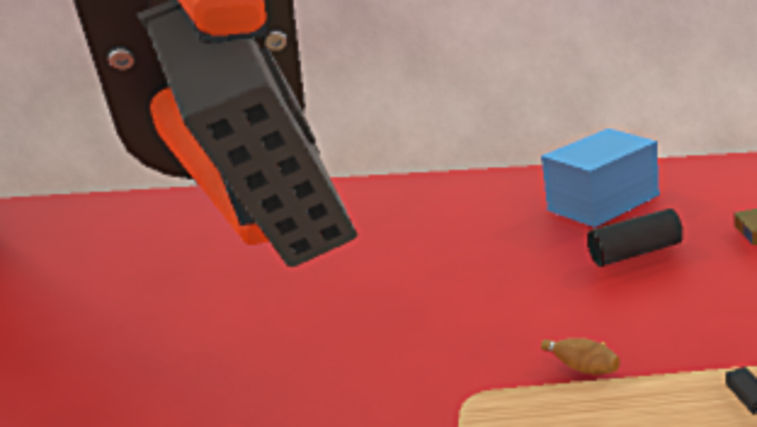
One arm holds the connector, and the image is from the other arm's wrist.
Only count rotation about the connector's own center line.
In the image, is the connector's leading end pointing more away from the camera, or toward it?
Toward
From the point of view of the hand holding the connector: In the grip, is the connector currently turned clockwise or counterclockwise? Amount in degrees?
18 deg clockwise
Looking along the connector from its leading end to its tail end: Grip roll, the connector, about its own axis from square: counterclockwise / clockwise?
Counterclockwise
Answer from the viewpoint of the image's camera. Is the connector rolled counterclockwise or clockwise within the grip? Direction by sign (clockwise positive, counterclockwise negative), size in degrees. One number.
-18
